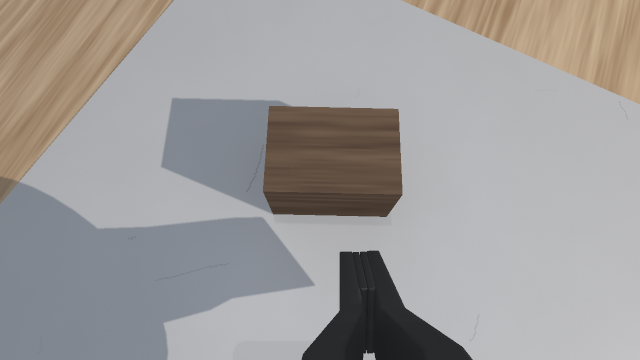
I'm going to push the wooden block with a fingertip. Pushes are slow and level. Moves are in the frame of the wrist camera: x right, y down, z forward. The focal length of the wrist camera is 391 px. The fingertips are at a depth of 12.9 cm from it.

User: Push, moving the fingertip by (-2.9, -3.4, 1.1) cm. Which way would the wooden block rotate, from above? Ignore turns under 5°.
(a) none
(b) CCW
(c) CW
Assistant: c
